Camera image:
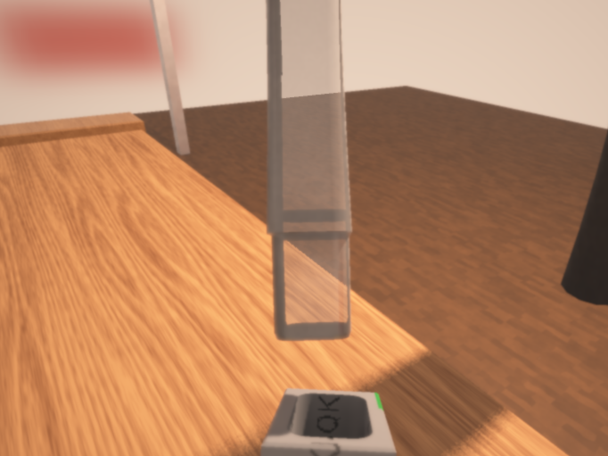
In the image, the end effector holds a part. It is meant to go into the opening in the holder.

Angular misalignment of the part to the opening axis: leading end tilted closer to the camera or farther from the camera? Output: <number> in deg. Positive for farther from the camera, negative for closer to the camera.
0
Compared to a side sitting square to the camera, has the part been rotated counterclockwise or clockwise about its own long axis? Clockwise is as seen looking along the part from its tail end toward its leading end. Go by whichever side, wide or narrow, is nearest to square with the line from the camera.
clockwise
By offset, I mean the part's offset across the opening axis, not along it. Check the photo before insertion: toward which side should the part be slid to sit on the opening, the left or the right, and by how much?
The right, 3 mm
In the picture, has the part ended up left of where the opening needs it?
Yes
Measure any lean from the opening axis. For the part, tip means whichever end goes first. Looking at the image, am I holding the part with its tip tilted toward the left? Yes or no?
No
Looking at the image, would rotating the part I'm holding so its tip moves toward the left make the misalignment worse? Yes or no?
No
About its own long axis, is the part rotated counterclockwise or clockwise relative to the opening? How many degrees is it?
0°
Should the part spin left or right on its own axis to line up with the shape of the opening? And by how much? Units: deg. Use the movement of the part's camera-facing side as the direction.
0°
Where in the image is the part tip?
(315, 330)
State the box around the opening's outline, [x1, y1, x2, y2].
[287, 393, 372, 438]
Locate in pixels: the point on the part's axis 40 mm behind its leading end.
(308, 62)
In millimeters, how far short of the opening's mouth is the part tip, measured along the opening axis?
12 mm
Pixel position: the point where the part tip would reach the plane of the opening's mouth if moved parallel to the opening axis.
(311, 410)
